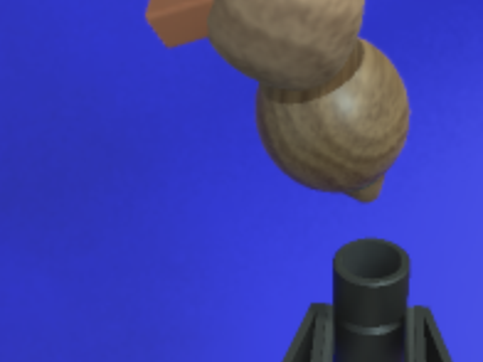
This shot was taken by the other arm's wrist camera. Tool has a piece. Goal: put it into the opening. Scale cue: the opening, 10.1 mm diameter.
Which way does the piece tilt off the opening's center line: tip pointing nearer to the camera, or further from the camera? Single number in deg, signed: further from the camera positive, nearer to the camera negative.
9
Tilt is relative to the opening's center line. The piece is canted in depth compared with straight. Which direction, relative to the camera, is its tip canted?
Away from the camera
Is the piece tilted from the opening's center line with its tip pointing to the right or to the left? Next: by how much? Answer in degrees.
right, 20 degrees
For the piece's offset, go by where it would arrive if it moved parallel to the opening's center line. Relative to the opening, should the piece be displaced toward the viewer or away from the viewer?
Toward the viewer
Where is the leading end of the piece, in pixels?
[368, 194]
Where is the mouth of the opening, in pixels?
[371, 259]
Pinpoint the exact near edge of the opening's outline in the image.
[371, 278]
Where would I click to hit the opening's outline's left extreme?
[341, 258]
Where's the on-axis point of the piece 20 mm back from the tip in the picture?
[325, 98]
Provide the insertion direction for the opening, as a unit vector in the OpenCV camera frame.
[-0.04, 0.76, 0.64]
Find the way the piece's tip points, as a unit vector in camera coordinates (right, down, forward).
[0.30, 0.63, 0.72]
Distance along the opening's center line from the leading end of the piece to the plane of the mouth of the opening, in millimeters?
12.2 mm
